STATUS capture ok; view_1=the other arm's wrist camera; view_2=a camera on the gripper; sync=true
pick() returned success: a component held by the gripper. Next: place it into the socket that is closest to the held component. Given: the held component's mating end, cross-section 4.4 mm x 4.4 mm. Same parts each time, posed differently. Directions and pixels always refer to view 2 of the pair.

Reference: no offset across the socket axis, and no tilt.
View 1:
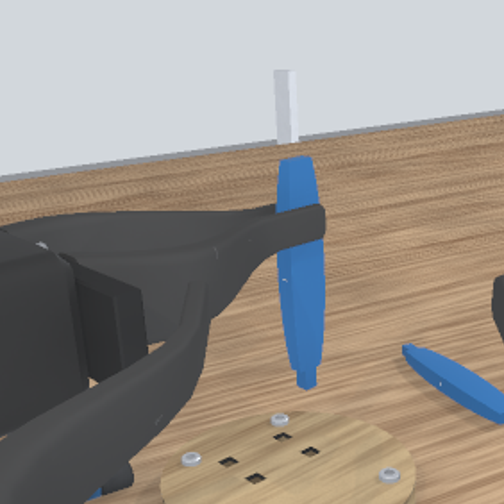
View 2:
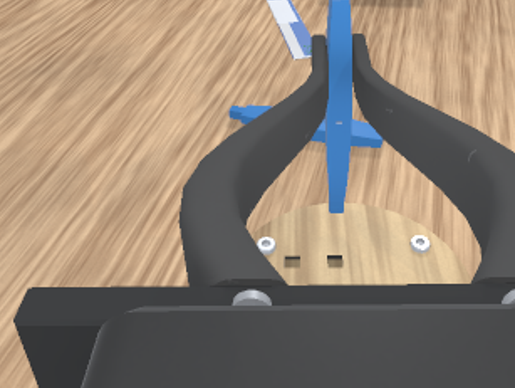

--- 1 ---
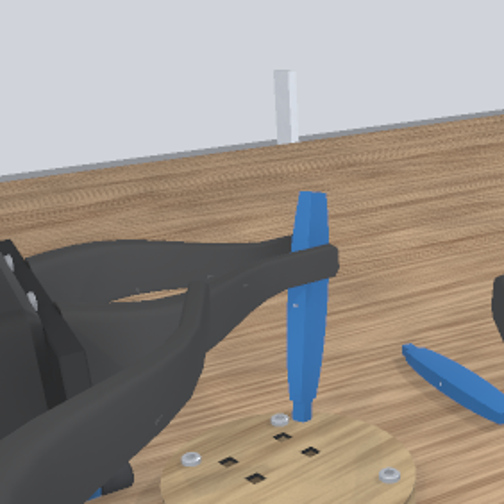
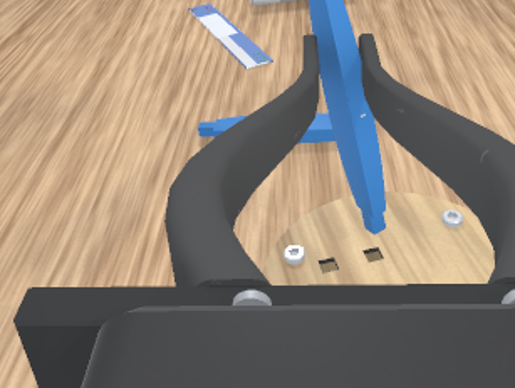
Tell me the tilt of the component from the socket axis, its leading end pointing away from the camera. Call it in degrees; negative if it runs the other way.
-10

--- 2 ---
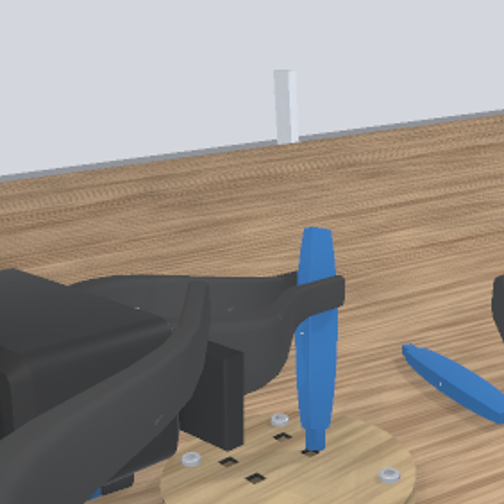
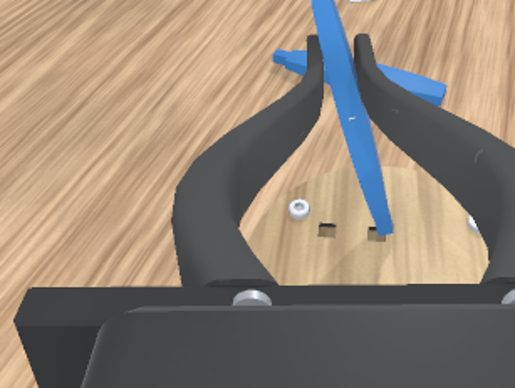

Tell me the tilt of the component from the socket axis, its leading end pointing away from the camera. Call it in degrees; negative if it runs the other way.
-19

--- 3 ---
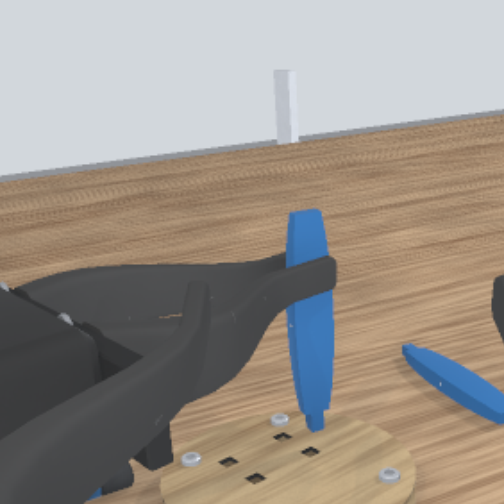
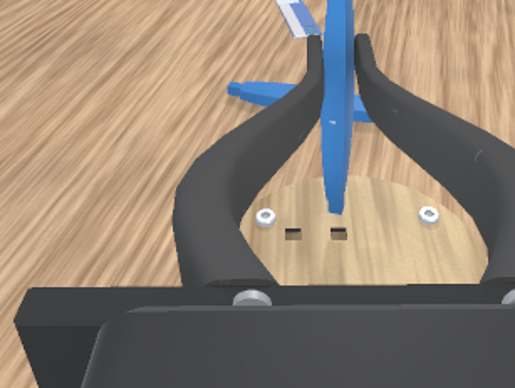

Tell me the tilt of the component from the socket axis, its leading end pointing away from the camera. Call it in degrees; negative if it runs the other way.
0

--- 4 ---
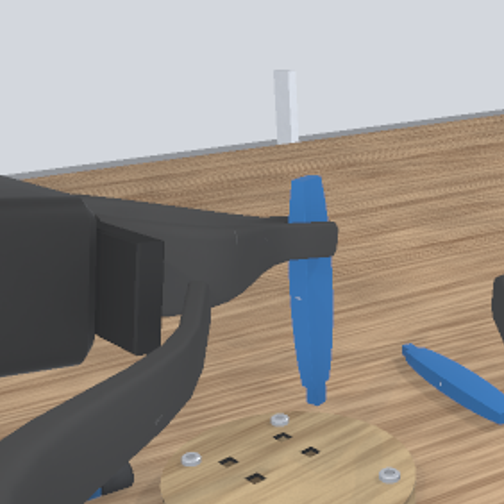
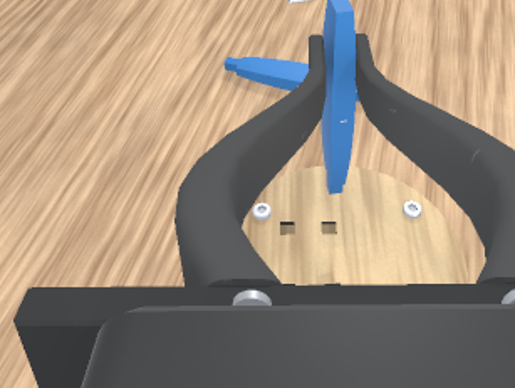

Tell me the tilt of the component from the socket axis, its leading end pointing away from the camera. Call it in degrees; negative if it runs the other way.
0
